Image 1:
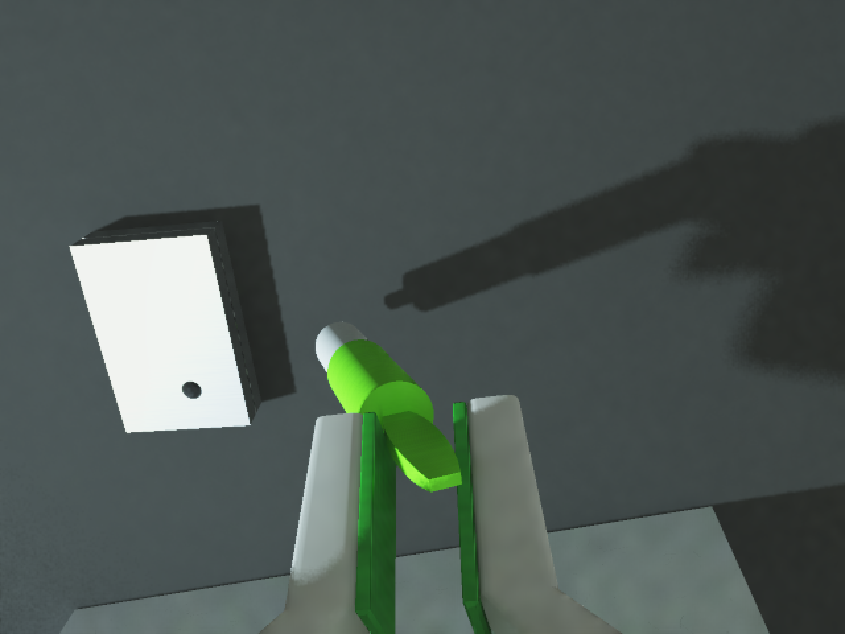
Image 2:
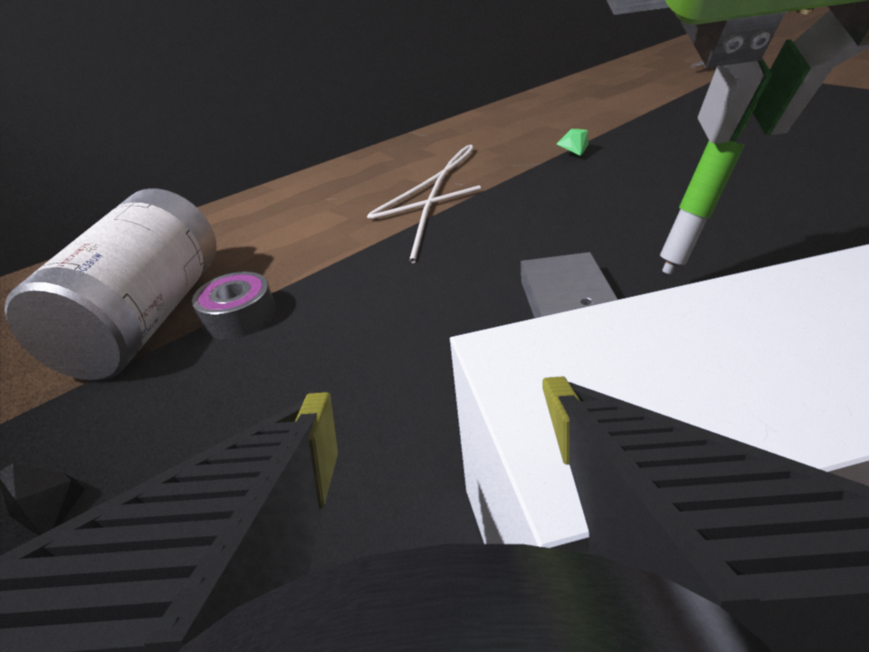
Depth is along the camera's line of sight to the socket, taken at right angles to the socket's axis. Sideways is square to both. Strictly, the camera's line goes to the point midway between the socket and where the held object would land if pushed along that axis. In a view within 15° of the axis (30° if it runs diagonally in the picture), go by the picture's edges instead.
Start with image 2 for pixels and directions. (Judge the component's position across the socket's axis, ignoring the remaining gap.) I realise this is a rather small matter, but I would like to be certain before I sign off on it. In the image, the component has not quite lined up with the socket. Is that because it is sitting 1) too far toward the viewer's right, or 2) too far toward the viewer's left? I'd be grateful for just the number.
1
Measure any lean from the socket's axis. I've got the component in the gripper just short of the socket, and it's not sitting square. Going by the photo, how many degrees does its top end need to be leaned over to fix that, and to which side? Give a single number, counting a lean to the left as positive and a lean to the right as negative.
16.1°
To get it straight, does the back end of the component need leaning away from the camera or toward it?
Toward the camera
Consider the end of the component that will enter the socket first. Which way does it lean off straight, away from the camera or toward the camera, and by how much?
Toward the camera, 17.0°
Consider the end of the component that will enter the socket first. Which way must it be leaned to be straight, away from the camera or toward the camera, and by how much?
Away from the camera, 17.0°
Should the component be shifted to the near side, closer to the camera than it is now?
Yes
